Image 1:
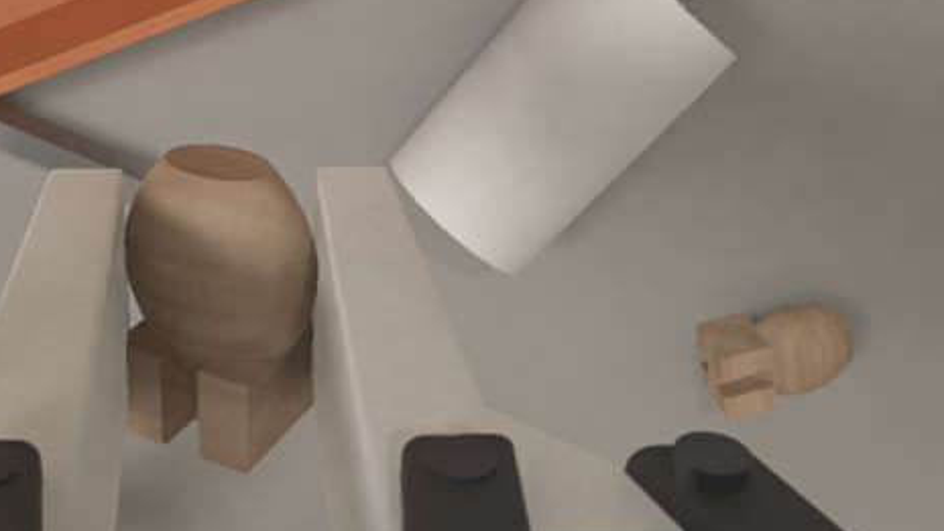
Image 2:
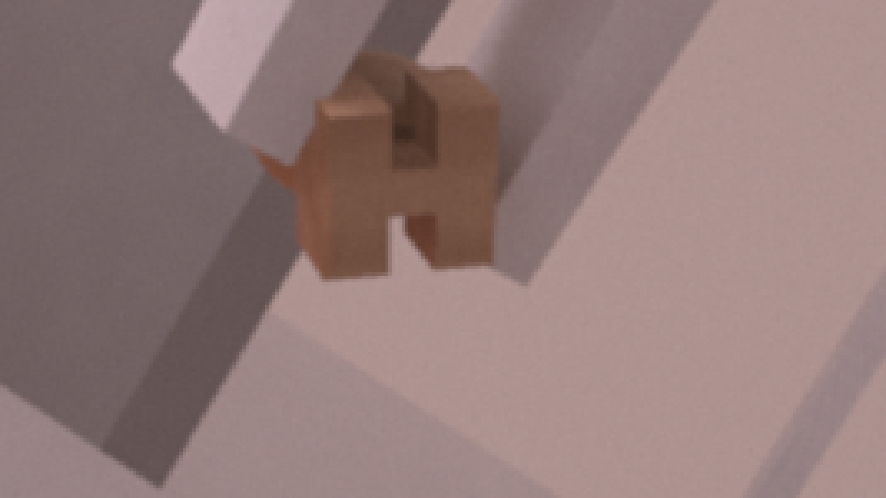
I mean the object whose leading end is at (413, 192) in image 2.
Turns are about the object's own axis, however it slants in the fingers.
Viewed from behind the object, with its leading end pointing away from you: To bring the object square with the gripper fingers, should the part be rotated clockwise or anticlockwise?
anticlockwise

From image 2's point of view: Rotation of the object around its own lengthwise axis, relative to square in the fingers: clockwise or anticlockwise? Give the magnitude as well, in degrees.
anticlockwise, 31.5°

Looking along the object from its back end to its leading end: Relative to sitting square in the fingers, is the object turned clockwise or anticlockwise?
clockwise
